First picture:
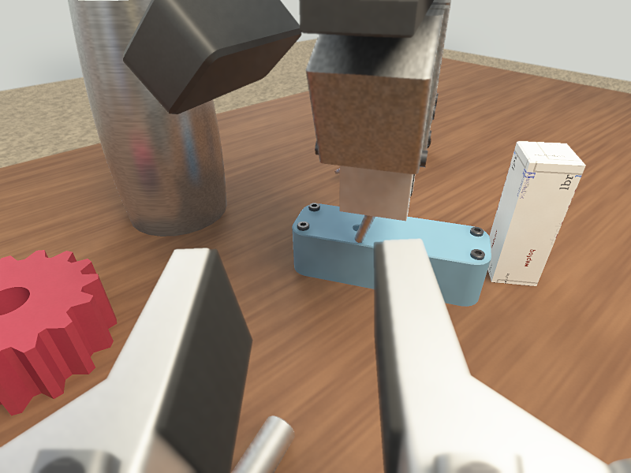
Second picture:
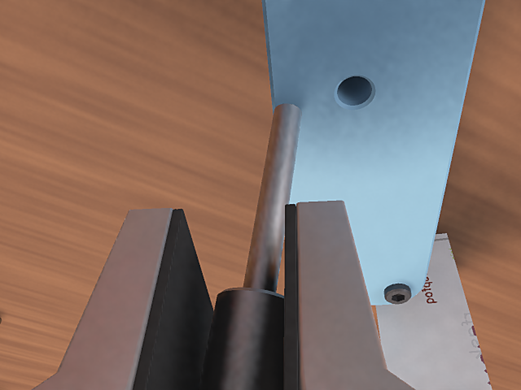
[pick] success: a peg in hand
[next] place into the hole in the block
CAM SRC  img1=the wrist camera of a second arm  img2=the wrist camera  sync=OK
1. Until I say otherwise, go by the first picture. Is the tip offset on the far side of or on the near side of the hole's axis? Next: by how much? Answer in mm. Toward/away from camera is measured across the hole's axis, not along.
near side, 9.7 mm
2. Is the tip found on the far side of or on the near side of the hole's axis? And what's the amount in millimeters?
near side, 9.7 mm
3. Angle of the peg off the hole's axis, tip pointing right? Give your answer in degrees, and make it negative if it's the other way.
-15
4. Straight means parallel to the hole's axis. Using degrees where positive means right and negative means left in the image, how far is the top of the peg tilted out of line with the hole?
15°
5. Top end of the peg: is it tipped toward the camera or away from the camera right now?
toward
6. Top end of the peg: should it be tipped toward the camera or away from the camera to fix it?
away
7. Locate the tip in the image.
x=358, y=239
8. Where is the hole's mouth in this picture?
x=358, y=227
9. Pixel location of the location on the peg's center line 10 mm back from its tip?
x=366, y=223
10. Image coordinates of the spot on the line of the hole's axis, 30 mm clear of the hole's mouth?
x=362, y=164
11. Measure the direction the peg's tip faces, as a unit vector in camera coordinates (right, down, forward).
[-0.23, 0.65, 0.73]
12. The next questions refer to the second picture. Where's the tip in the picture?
x=288, y=111
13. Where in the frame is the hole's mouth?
x=354, y=93
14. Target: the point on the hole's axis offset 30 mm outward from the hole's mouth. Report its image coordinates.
x=382, y=260
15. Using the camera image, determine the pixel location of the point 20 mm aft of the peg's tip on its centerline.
x=268, y=236
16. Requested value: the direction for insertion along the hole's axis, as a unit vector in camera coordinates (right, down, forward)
[0.04, -0.70, 0.71]
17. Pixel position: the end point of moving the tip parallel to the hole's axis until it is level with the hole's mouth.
x=288, y=108
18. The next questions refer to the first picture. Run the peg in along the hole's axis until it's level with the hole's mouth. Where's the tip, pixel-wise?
x=358, y=240
